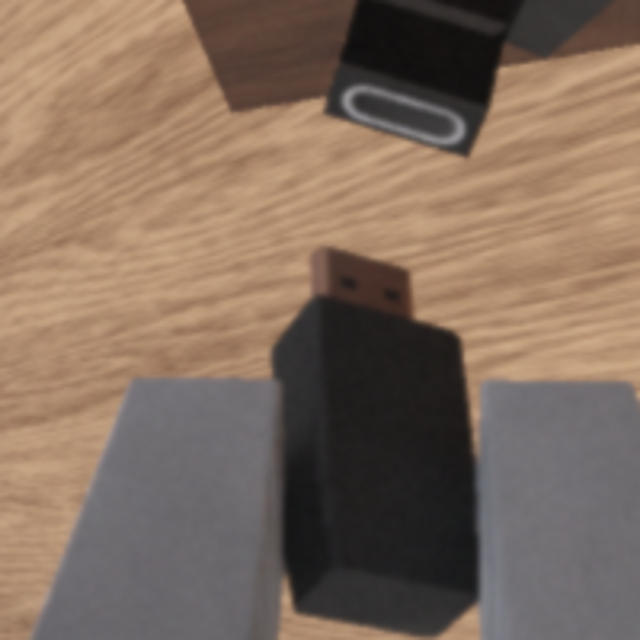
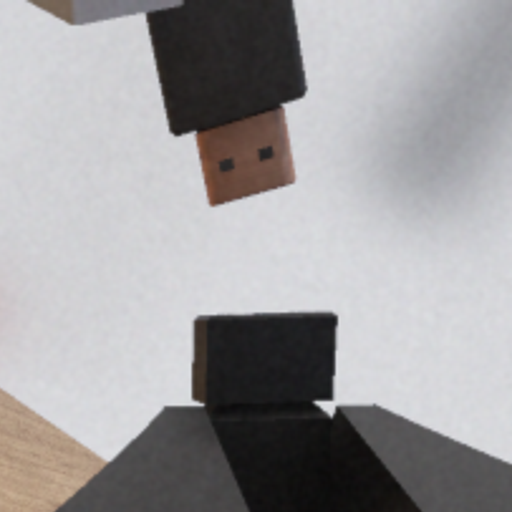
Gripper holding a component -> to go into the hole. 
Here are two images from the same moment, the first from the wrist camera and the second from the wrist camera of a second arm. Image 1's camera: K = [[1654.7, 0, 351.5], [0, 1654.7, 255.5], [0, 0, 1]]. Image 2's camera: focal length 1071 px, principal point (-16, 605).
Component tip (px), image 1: (360, 264)
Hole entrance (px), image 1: (404, 114)
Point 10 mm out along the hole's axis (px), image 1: (378, 213)
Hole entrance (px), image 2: (263, 313)
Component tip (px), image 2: (252, 195)
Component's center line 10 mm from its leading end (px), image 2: (232, 83)
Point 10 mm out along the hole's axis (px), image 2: (267, 200)
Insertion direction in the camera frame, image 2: [0.03, 0.96, 0.26]
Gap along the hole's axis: 11.0 mm
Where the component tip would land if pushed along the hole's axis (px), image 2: (249, 313)
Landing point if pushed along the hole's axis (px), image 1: (387, 157)
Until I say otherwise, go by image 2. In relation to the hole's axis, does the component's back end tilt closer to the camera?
Yes
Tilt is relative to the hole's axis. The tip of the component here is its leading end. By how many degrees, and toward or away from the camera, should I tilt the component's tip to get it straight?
9 degrees, toward the camera.
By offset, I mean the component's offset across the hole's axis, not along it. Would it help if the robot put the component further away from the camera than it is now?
No
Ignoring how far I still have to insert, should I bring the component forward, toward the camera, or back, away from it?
I should bring it forward.
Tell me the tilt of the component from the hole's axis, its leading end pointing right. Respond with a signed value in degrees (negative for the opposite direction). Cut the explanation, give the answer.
12
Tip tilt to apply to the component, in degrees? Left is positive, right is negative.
+12°
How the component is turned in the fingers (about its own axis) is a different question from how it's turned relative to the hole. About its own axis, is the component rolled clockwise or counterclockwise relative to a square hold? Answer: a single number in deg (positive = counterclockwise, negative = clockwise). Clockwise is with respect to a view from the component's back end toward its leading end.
-28
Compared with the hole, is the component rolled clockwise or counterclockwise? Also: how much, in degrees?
14° clockwise
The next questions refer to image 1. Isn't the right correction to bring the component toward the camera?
Yes
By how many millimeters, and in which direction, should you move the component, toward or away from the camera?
5.3 mm toward the camera
